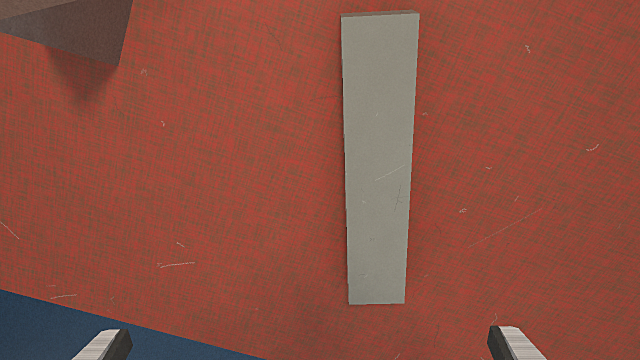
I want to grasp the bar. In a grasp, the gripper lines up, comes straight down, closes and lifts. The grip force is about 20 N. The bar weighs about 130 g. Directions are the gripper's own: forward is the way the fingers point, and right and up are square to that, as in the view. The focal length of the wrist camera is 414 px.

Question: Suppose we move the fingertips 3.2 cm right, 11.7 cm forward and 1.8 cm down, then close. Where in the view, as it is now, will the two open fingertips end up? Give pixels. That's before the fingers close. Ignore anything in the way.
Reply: (281, 198) and (470, 194)

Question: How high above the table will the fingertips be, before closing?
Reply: 3.0 cm

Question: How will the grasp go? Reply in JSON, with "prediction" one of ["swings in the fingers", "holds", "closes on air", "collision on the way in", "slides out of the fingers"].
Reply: {"prediction": "closes on air"}
